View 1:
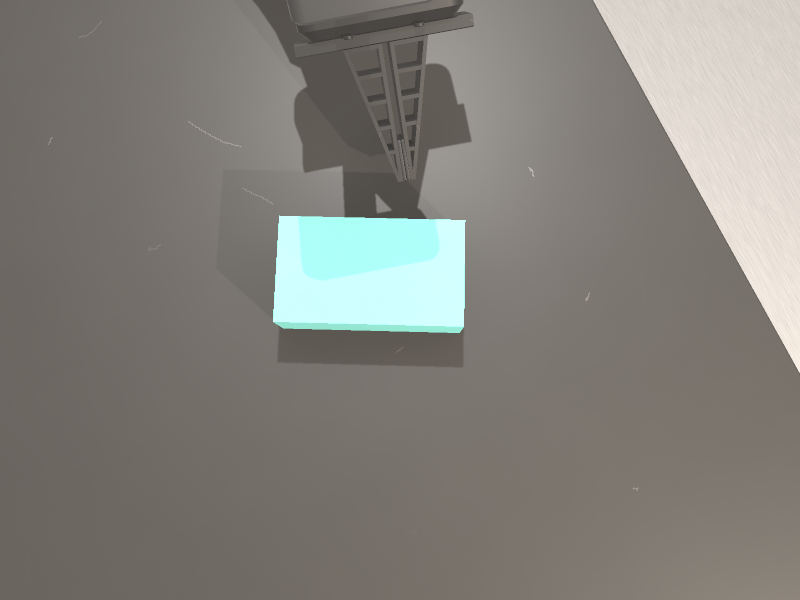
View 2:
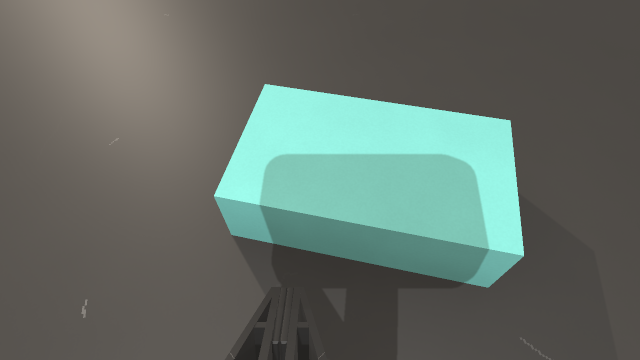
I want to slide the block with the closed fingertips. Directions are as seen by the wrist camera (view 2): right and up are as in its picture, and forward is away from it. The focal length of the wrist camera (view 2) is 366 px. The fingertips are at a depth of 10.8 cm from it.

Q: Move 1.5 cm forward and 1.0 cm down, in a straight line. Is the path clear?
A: No.

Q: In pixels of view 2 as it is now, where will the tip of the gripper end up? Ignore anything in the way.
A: (292, 322)

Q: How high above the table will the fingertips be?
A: 0.0 cm

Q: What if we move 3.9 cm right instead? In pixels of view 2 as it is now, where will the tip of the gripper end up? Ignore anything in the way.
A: (420, 307)
